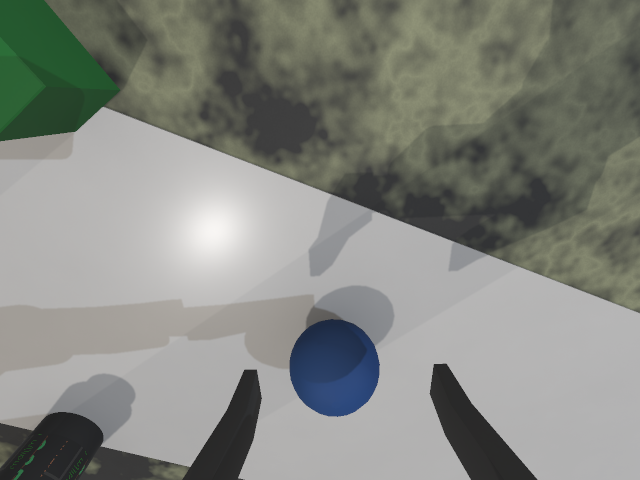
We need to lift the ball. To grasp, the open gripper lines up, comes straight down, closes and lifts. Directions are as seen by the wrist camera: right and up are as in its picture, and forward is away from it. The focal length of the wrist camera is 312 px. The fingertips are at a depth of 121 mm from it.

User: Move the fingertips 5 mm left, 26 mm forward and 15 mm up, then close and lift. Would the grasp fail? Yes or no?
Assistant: Yes

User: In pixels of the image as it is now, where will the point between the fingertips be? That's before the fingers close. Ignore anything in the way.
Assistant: (330, 324)

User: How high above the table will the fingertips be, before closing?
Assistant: 28 mm

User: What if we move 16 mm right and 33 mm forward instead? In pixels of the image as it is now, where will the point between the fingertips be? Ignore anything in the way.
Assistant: (371, 351)

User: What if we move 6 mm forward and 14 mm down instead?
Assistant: (343, 409)

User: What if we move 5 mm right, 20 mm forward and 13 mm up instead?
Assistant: (352, 334)

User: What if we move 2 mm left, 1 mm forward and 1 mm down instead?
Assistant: (338, 384)

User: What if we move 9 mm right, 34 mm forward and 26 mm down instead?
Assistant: (358, 403)

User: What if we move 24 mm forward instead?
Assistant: (340, 358)

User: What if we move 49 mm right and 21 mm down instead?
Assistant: (471, 436)
